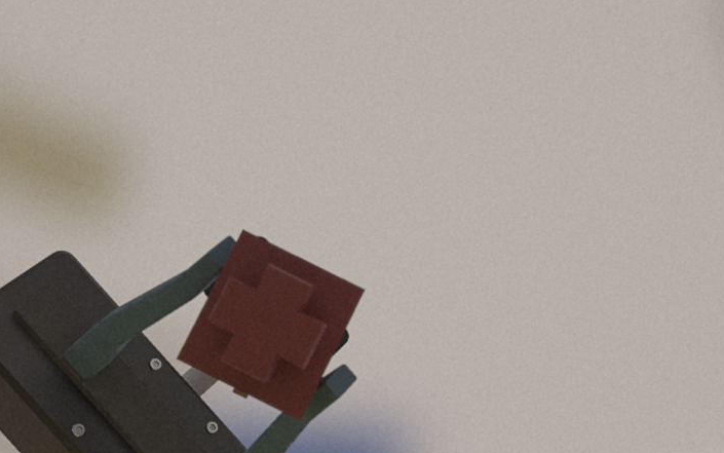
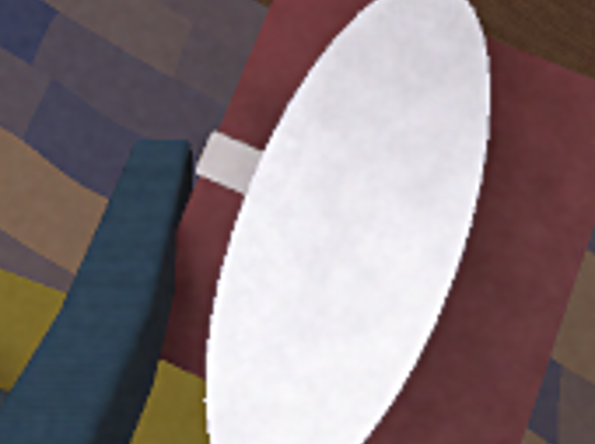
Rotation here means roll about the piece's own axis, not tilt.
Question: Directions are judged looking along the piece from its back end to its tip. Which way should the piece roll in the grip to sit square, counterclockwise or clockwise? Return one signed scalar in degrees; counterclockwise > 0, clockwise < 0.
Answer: 22
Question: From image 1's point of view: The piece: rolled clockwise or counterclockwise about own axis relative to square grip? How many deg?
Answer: Counterclockwise, 22°
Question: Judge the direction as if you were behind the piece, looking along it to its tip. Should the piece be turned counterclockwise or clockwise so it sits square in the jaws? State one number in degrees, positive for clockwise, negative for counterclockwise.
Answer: -22
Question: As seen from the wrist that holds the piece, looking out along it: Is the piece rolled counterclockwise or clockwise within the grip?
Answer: Clockwise
